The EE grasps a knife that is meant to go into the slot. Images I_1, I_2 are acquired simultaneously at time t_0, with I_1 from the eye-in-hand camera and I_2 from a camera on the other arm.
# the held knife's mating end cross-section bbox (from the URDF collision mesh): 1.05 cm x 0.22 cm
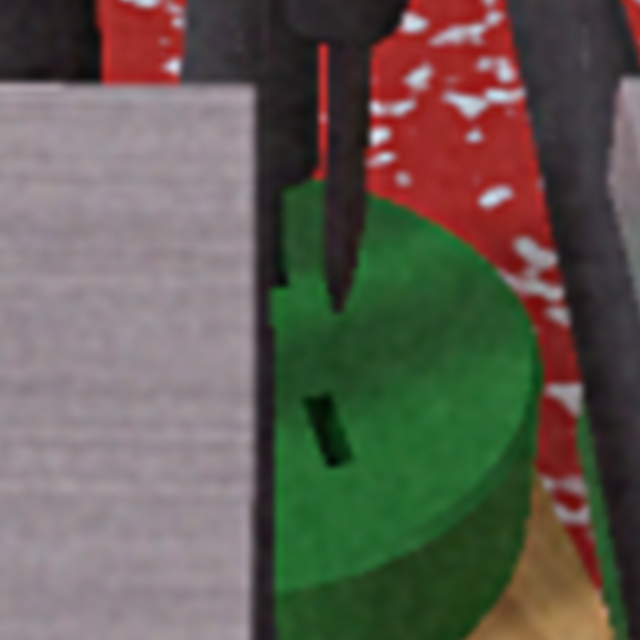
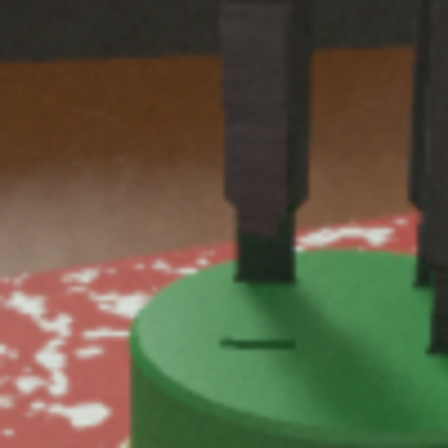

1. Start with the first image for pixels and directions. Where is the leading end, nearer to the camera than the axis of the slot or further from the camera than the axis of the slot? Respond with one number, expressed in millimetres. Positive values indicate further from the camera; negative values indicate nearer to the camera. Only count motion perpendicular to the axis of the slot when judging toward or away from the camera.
1

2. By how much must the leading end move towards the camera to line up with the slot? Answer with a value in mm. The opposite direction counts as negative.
1

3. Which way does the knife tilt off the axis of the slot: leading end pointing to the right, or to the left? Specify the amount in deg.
1° left

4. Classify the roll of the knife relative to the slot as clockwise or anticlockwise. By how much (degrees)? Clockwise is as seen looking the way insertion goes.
27° clockwise

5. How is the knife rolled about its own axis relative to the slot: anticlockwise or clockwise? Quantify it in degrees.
27° clockwise

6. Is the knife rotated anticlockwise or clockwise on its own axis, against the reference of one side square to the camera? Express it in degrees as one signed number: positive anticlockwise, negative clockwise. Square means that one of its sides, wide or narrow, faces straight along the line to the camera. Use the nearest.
-12

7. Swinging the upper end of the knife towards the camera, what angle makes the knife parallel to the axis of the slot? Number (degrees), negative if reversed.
-2

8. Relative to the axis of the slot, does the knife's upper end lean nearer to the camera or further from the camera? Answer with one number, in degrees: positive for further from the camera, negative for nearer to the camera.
-2
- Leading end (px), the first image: [343, 296]
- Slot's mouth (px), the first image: [328, 430]
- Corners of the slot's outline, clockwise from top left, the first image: [301, 398], [330, 393], [356, 463], [326, 468]
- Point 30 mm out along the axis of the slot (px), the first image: [331, 211]
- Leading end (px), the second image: [260, 233]
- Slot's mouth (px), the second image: [257, 344]
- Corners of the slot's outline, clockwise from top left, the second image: [221, 338], [295, 341], [295, 350], [219, 347]
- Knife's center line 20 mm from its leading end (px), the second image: [257, 102]
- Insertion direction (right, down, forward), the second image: [0.00, 0.96, 0.28]
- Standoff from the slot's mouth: 19 mm
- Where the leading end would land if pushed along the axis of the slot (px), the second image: [258, 348]
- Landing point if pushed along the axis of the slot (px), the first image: [340, 426]
